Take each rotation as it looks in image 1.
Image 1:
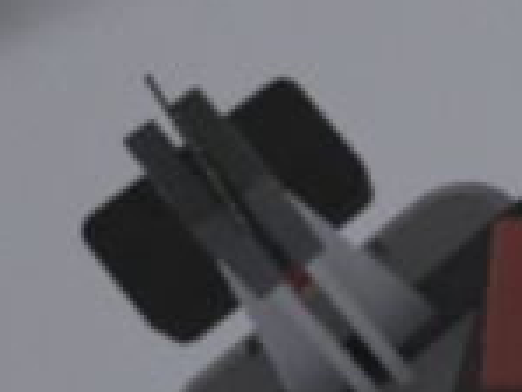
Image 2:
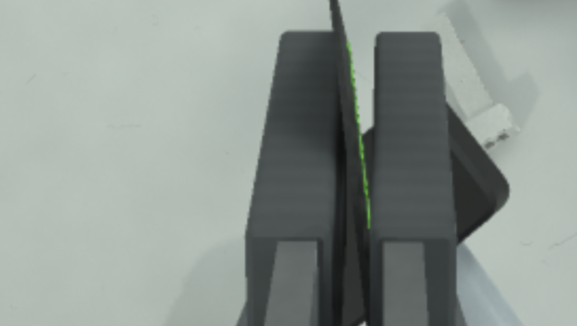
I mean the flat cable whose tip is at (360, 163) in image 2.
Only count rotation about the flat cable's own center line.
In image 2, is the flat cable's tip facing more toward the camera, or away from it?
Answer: Away

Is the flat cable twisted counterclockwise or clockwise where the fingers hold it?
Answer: Clockwise
